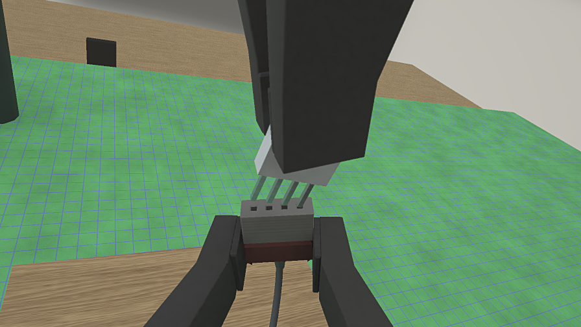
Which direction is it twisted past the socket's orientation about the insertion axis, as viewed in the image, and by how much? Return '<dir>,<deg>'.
counterclockwise,11
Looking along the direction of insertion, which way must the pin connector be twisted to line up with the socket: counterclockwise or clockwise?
clockwise
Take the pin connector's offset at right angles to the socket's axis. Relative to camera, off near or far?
Near
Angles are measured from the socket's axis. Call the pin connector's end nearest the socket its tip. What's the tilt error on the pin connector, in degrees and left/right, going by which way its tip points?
24° left
